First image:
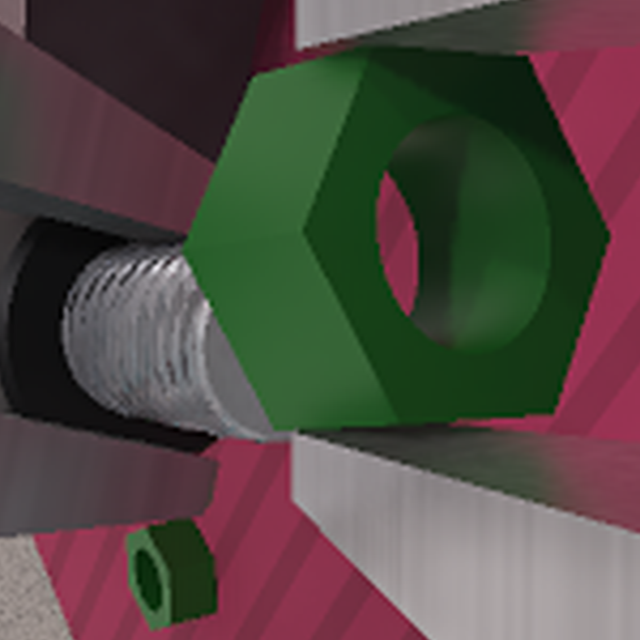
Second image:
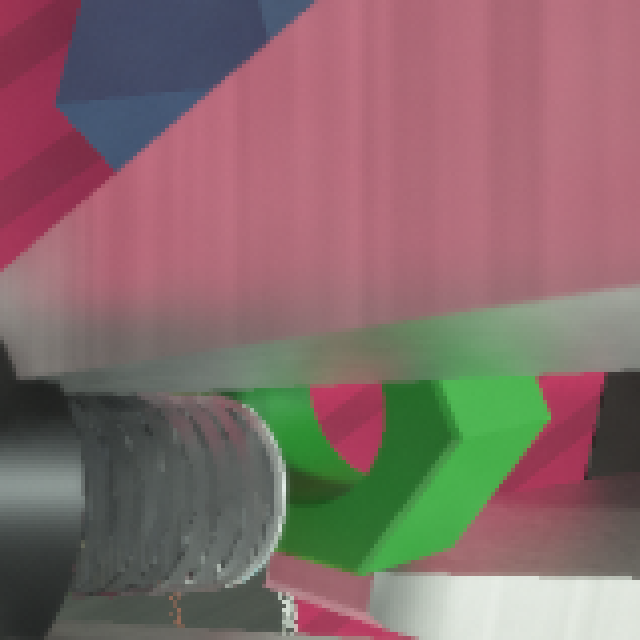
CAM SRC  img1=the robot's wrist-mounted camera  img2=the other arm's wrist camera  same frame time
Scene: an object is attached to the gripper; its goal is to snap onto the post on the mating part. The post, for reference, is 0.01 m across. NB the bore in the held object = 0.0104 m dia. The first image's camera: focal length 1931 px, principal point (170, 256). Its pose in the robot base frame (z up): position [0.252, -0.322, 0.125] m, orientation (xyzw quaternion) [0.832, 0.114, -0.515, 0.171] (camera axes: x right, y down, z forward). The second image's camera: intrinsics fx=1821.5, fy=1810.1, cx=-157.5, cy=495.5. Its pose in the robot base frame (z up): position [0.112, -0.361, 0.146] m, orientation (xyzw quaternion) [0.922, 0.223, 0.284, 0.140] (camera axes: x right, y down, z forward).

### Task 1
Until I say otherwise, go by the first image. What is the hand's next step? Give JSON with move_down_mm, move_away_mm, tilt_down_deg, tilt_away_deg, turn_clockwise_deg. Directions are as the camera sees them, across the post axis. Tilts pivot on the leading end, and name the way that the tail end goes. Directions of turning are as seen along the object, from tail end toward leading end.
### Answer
{"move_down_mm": 4.5, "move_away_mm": 0.3, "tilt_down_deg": 7, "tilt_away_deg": -8, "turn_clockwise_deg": 0}
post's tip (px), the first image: (284, 344)
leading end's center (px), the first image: (336, 253)
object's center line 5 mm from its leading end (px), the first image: (410, 241)
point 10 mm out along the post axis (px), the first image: (403, 357)
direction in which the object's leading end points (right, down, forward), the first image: [-0.59, 0.10, 0.80]
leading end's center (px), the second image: (295, 406)
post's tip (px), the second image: (218, 492)
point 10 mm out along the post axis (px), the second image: (354, 491)
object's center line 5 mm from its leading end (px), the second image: (352, 394)
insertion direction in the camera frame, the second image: [-0.84, 0.01, -0.55]
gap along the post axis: 4.5 mm
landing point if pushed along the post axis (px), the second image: (231, 404)
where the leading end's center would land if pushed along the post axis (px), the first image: (286, 252)

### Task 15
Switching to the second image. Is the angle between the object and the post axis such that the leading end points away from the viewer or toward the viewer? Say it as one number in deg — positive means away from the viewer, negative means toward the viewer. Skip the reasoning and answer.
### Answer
-7

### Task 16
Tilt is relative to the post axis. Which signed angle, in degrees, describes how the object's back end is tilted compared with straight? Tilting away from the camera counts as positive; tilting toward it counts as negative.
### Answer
+7°
